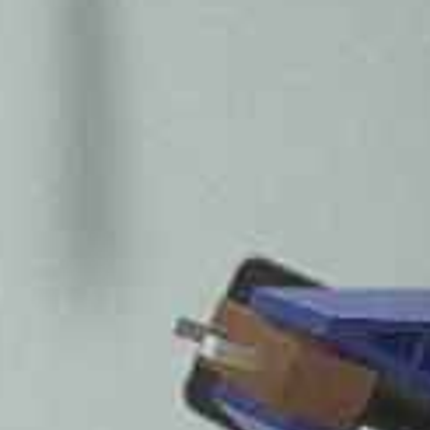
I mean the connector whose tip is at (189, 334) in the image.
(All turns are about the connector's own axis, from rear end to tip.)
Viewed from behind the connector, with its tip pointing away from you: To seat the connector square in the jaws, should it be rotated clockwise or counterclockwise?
clockwise
